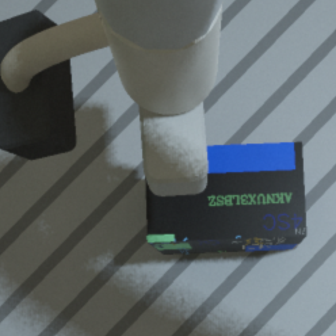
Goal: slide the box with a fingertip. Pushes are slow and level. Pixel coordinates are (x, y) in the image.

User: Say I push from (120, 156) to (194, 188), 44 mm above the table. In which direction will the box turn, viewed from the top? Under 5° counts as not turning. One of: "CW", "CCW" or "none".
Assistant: none
